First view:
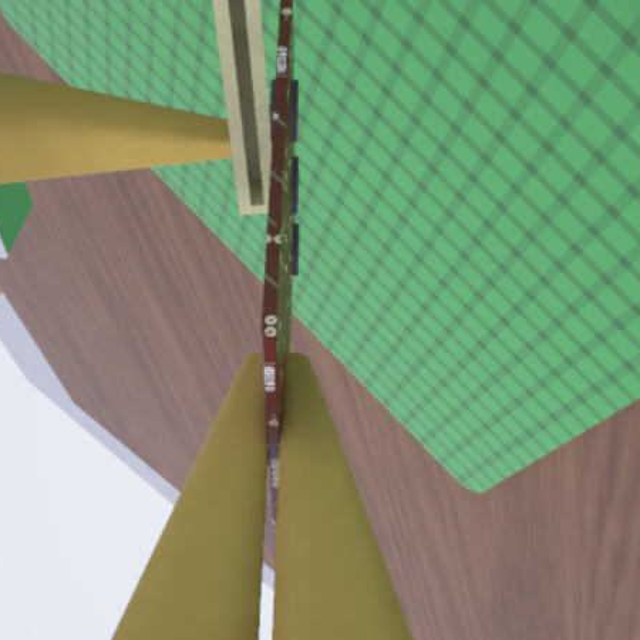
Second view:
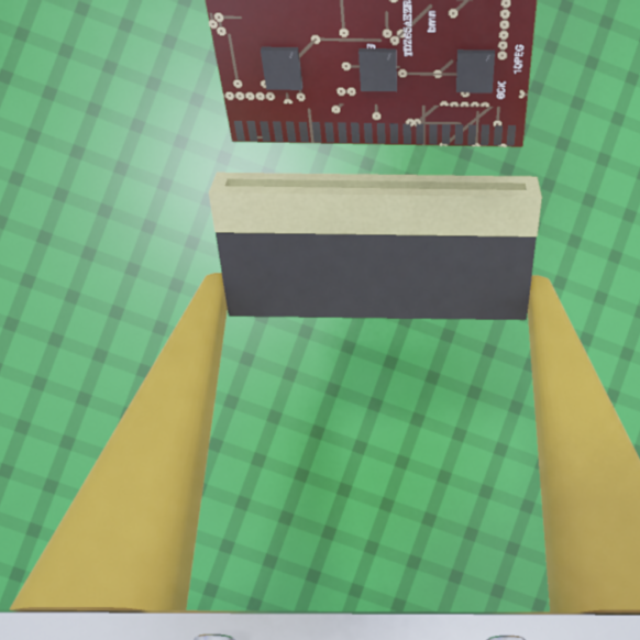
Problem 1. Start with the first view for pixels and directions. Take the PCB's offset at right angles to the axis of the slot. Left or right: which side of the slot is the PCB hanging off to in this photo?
right
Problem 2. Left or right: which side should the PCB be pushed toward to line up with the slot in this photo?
left
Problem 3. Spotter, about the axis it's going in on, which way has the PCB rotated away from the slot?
Clockwise
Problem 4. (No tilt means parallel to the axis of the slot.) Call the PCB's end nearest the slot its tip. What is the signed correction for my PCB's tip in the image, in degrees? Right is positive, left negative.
-7°
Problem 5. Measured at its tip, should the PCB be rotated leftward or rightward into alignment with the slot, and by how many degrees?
Leftward, 7°
